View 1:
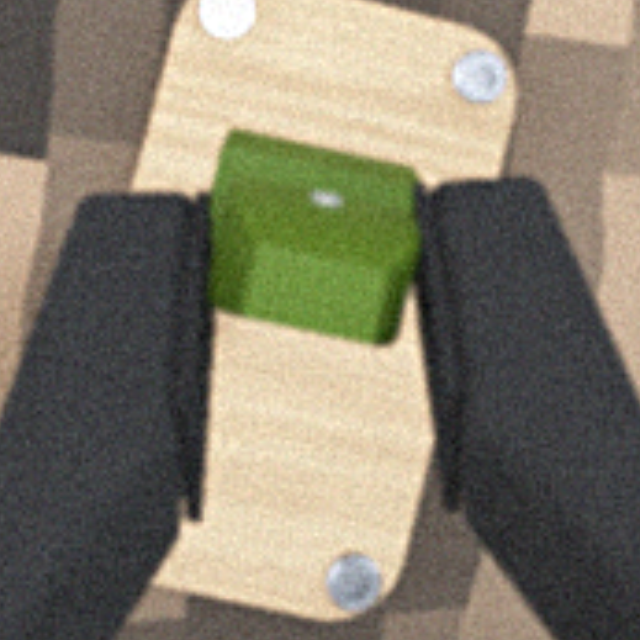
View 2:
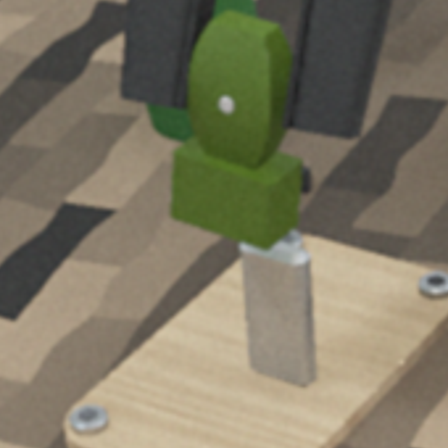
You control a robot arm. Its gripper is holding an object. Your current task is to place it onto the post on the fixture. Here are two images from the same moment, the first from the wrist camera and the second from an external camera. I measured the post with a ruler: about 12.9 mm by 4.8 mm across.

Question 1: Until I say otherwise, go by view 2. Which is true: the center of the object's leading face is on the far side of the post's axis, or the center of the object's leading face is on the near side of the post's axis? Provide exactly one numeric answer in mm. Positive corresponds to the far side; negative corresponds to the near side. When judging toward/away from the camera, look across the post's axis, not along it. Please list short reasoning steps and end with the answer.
Leading end at [234, 222], post at [274, 244]
Gap along the axis ≈ 10.3 mm
Pushed straight on, it lands at [238, 276]
Its miss has a component of 29.1 px to the near side
Scale that way ≈ 3.27 px/mm
Offset = 29.1 / 3.27 = 8.9 mm
Answer: -8.9
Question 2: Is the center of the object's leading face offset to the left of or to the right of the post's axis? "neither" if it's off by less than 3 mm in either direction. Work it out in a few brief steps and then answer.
Leading end at [234, 222], post at [274, 244]
Gap along the axis ≈ 10.3 mm
Pushed straight on, it lands at [238, 276]
Its miss has a component of 38.7 px left
Scale that way ≈ 6.09 px/mm
Offset = 38.7 / 6.09 = 6.4 mm
Answer: left
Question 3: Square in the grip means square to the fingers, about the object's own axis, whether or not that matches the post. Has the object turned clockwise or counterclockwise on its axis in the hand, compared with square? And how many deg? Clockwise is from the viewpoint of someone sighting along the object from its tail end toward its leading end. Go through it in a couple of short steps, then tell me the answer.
Across its leading end, its midline runs from [185, 205] to [283, 239]
Square in the fingers, that would run from [179, 211] to [289, 232]
So it's rolled about 15° clockwise
Answer: 15 deg clockwise
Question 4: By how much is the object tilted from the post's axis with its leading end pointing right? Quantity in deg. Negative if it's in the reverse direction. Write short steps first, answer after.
Leading end at [234, 222]
30 mm back along its center line: [243, 54]
If it were straight, that would be at [221, 56]
The difference has a component of 22.5 px right
At about 6.5 px/mm, that's 22.5 / 6.5 = 3.5 mm
Its tail end leans asin(3.5 / 30) = 7° that way, so its leading end points left
Answer: -7
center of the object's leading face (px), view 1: [311, 199]
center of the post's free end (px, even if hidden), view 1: [272, 291]
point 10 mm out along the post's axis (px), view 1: [280, 312]
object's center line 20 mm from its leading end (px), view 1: [313, 245]
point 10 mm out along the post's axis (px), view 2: [271, 192]
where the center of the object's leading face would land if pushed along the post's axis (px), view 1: [300, 186]
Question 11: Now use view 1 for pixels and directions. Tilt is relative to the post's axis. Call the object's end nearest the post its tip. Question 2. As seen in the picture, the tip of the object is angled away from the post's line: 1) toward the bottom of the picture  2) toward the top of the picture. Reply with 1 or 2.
2
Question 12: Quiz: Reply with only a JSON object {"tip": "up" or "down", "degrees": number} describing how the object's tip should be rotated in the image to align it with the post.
{"tip": "down", "degrees": 3}
